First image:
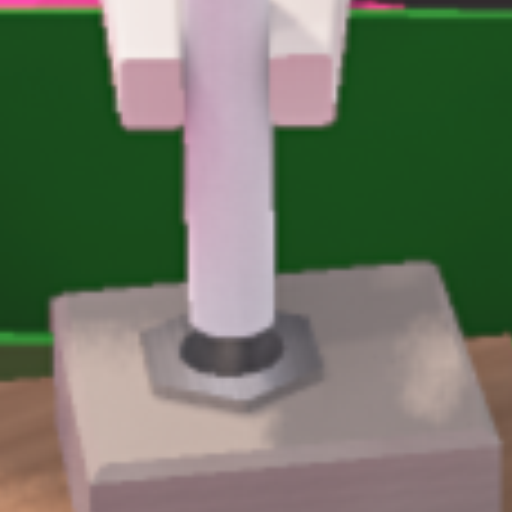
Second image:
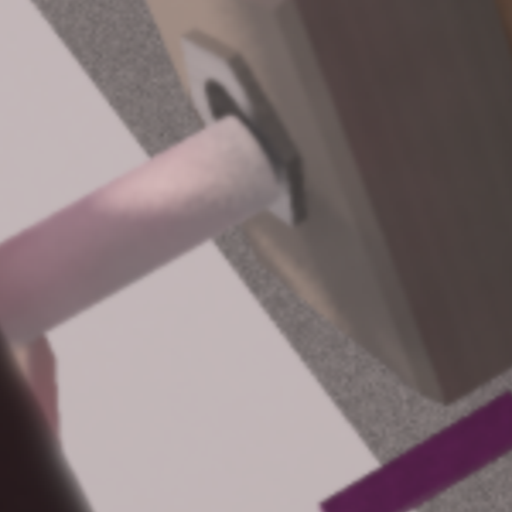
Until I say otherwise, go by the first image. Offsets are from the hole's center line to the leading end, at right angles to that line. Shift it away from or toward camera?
Toward
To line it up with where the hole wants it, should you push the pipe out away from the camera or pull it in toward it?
Pull in
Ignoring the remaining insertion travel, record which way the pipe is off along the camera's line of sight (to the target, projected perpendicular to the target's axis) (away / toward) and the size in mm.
Away, 5.0 mm
